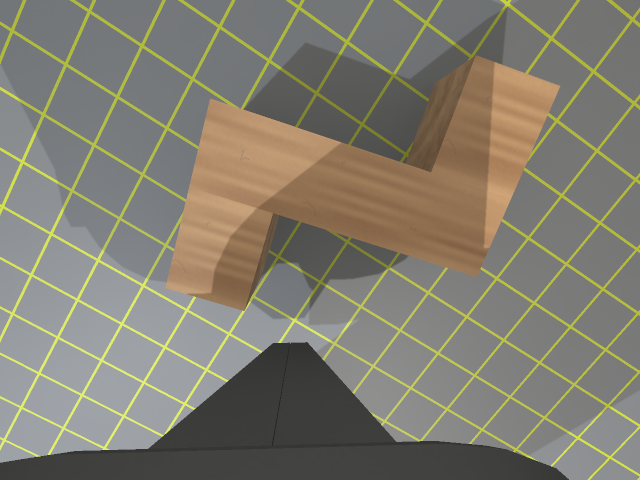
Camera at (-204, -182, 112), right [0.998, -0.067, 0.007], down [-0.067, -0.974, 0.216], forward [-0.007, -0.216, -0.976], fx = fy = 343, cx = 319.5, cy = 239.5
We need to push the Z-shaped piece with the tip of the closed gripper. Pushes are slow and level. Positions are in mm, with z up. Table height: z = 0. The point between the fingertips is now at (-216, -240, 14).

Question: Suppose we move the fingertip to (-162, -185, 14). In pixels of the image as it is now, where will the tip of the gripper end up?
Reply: (466, 166)

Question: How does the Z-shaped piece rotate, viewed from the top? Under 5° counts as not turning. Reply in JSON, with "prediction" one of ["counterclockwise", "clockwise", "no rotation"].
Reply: {"prediction": "counterclockwise"}

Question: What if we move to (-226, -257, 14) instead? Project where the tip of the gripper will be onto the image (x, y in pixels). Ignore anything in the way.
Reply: (264, 402)

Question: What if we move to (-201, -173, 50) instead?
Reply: (328, 112)
